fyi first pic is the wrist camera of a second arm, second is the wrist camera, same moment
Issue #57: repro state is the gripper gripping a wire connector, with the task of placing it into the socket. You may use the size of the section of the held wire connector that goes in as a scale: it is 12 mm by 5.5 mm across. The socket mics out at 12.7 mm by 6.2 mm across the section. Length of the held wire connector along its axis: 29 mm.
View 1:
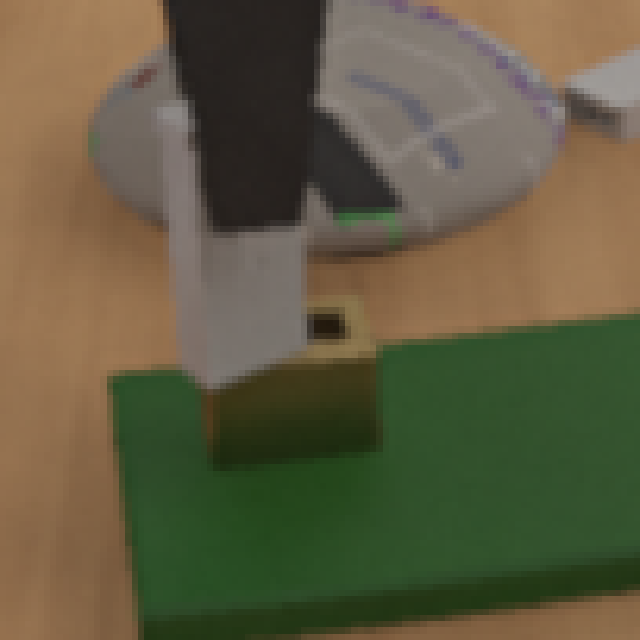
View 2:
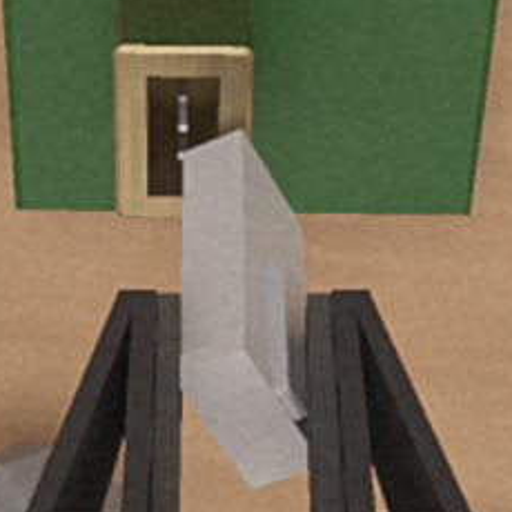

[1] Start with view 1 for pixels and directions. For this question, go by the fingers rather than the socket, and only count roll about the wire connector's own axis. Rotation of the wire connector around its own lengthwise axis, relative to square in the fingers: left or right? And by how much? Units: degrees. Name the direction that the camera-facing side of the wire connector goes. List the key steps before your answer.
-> Across its tip, its midline runs from (194, 380) to (291, 340)
Square in the fingers, that would run from (184, 366) to (302, 353)
So it's rolled about 27° right
=> 27° right
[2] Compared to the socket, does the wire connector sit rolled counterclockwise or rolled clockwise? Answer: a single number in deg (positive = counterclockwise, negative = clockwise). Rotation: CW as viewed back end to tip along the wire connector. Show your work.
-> Across its tip, its midline runs from (194, 380) to (291, 340)
Matched to the socket, that would run from (184, 366) to (302, 353)
So it's rolled about 28° counterclockwise
=> +28
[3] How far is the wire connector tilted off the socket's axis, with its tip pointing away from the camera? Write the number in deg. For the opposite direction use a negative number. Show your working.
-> Tip at (243, 360)
10 mm back along its center line: (238, 274)
If it were straight, that would be at (238, 275)
The difference has a component of 0.3 px away from the camera
At about 5.07 px/mm, that's 0.3 / 5.07 = 0.1 mm
Its back end leans asin(0.1 / 10) = 1° that way, so its tip points toward the camera
=> -1
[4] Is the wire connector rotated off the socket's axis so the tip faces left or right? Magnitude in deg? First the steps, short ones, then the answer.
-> Tip at (243, 360)
10 mm back along its center line: (238, 274)
If it were straight, that would be at (238, 275)
The difference has a component of 0.2 px right
At about 10.11 px/mm, that's 0.2 / 10.11 = 0.0 mm
Its back end leans asin(0.0 / 10) = 0° that way
=> 0°
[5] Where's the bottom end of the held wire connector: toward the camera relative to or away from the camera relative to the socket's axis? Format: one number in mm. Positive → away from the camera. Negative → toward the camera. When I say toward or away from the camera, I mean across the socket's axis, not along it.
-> -5.9
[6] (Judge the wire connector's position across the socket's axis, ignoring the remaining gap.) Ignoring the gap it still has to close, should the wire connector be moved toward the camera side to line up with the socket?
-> No
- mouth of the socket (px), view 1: (285, 330)
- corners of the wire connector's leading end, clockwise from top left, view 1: (179, 369), (275, 329), (307, 350), (209, 392)
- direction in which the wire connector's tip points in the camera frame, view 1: [0.07, 0.92, 0.39]
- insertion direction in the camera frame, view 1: [0.07, 0.91, 0.40]
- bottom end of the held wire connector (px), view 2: (244, 188)
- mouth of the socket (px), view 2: (182, 138)
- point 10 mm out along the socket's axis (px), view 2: (181, 210)
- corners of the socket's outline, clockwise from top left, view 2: (146, 76), (220, 76), (217, 197), (146, 196)
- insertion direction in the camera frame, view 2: [0.00, -0.66, 0.75]
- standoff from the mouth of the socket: 0.4 mm
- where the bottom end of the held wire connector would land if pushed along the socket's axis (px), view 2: (244, 185)
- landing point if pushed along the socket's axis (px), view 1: (243, 363)
